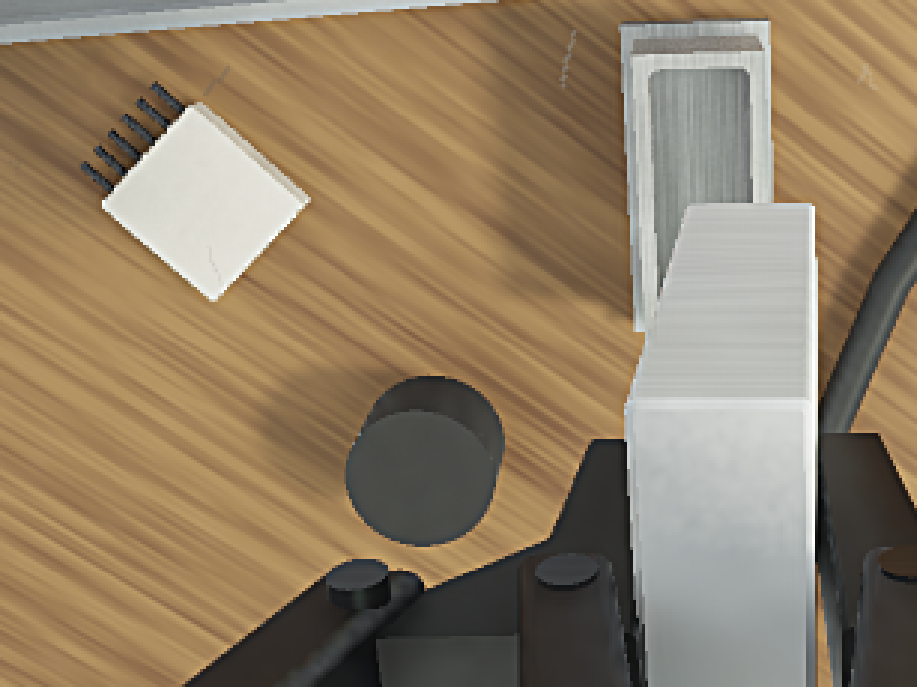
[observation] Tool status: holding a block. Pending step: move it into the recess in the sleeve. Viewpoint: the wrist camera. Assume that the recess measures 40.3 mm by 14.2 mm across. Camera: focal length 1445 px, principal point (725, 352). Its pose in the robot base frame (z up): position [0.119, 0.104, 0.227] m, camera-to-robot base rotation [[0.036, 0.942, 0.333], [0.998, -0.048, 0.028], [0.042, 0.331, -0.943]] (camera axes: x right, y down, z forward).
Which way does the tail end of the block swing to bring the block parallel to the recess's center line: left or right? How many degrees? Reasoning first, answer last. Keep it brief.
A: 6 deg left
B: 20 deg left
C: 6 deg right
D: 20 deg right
Leading end at (754, 383)
30 mm back along its center line: (739, 519)
If it were straight, that would be at (775, 507)
The difference has a component of 35.9 px left
At about 11.78 px/mm, that's 35.9 / 11.78 = 3.0 mm
Its tail end leans asin(3.0 / 30) = 6° that way, so its leading end points right
=> C
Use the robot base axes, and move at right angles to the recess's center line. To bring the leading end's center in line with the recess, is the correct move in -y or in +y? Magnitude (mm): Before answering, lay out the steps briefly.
Move right ≈ -3.6 mm, along [0.04, 1.00, 0.00]
Move down in the image ≈ -3.3 mm, along [1.00, -0.04, 0.00]
y: -3.6 × 1.0 + -3.3 × -0.04 = -3.5 mm
=> 3.5 mm -y
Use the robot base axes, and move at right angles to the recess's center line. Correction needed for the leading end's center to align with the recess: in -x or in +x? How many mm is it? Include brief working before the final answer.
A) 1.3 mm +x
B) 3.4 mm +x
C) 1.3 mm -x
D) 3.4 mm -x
Move right ≈ -3.6 mm, along [0.04, 1.00, 0.00]
Move down in the image ≈ -3.3 mm, along [1.00, -0.04, 0.00]
x: -3.6 × 0.04 + -3.3 × 1.0 = -3.4 mm
=> D
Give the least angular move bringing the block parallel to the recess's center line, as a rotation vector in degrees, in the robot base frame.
[-6, -2, 0]
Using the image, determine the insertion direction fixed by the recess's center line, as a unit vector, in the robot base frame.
[0.00, 0.00, -1.00]
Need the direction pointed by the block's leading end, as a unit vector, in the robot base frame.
[-0.04, 0.10, -0.99]
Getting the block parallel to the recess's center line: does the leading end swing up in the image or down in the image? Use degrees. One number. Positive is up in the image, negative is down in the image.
-2
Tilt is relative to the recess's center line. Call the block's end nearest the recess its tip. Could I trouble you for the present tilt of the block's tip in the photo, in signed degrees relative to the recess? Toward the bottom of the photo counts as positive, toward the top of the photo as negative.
-2°
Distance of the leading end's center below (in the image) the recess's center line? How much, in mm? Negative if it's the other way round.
3.3
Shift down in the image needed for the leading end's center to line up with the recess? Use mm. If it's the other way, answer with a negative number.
-3.3
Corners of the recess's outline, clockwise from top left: (647, 69), (749, 66), (755, 339), (659, 342)
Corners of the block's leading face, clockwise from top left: (692, 208), (809, 207), (811, 543), (704, 542)
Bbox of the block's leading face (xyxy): [692, 207, 811, 543]
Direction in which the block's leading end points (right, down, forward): [0.06, -0.37, 0.93]
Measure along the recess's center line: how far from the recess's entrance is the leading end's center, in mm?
Can't tell exactly when looking along the axis: about 47 to 69 mm. A look from the side would settle it.
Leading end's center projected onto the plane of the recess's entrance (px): (727, 231)
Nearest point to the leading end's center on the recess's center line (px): (720, 353)
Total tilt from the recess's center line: 6 deg
